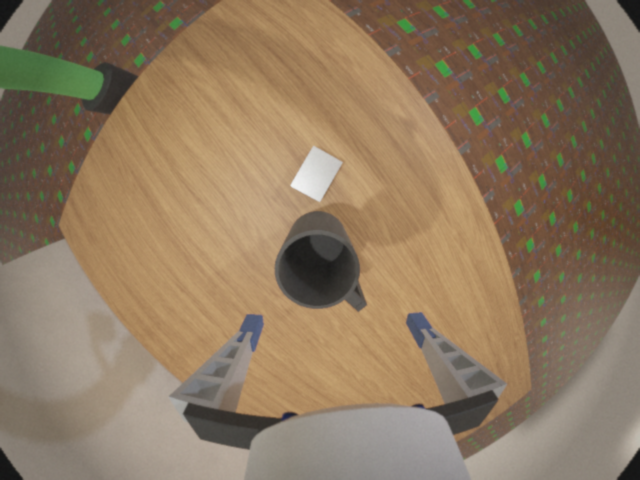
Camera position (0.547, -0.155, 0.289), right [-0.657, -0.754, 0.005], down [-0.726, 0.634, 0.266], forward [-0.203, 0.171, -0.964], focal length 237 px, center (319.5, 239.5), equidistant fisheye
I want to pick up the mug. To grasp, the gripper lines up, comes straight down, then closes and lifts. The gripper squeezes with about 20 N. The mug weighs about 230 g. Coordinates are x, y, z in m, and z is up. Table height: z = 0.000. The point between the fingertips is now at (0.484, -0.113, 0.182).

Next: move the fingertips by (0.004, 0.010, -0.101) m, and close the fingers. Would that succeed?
Yes.
